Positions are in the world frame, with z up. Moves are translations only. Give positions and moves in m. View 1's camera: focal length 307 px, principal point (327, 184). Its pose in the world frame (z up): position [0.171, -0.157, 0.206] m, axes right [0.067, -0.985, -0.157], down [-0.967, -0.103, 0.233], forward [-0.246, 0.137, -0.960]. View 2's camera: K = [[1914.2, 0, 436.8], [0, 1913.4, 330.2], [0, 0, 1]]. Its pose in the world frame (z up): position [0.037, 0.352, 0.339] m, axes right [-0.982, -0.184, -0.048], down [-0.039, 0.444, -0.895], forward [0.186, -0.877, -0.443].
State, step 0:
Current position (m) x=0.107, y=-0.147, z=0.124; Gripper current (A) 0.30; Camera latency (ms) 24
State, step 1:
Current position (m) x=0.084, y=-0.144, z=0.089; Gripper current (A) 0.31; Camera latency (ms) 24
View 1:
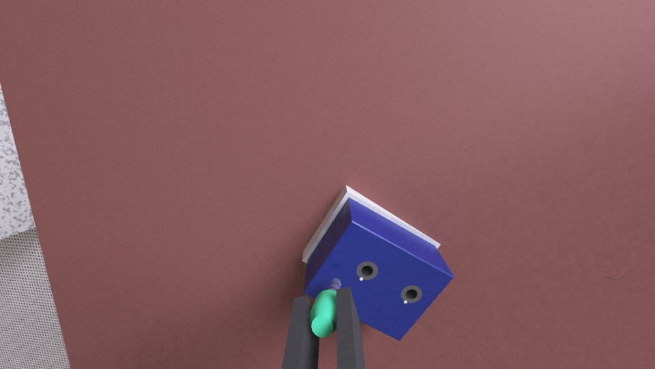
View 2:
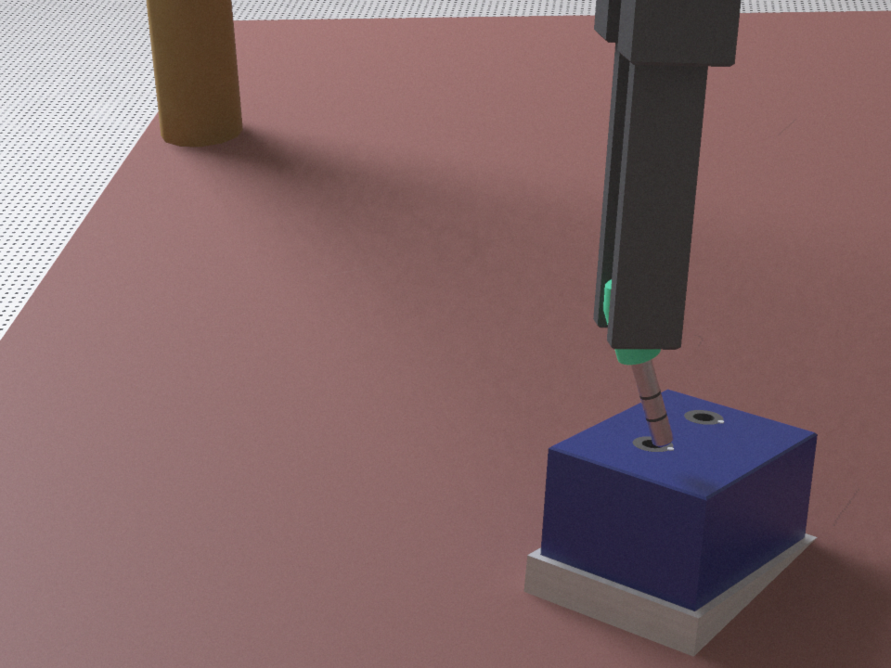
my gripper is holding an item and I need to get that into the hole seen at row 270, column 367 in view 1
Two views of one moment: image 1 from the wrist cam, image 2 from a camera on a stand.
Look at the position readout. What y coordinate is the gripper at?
-0.144 m
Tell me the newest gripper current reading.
0.31 A
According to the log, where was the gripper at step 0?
x=0.107, y=-0.147, z=0.124
